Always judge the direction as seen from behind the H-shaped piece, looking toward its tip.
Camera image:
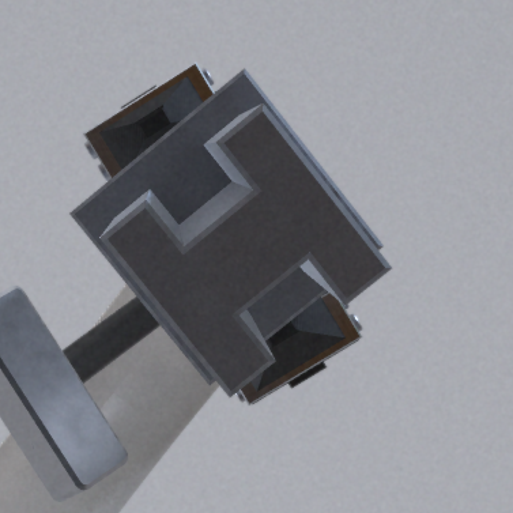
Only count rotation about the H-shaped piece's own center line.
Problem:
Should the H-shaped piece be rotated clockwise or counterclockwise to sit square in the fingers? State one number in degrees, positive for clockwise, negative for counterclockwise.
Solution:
-7
